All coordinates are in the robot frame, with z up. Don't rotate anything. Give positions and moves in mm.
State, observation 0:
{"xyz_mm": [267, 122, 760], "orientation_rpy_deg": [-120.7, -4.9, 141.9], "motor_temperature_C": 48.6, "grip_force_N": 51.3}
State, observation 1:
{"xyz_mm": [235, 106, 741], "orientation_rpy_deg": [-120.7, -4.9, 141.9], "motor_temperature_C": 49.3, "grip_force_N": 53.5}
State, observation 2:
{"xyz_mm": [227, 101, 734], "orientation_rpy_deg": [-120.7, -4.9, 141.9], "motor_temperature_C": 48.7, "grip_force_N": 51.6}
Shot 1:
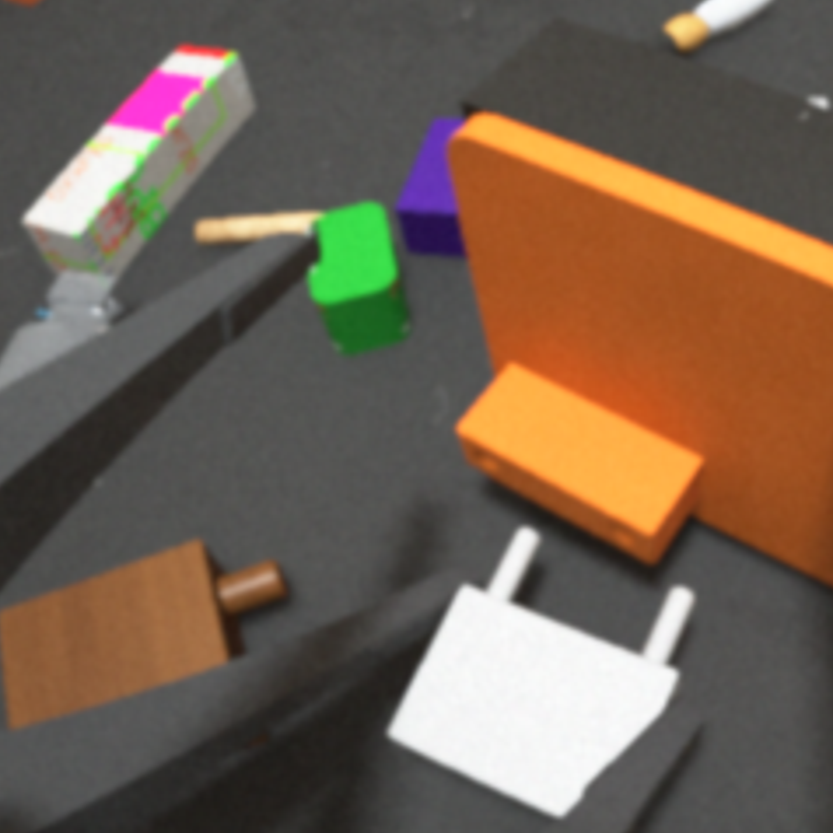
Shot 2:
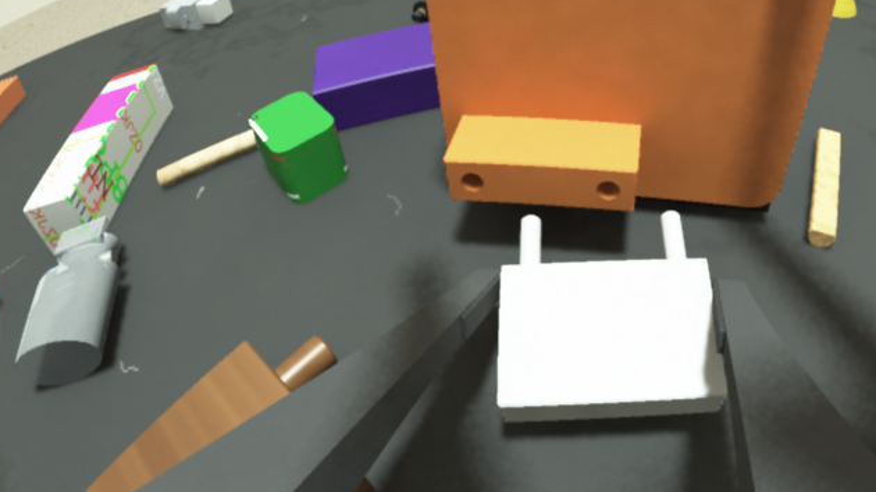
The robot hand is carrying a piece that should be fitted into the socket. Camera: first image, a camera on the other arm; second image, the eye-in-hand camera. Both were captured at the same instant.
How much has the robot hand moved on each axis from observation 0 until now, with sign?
[-40, -21, -26]
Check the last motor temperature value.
48.7 C
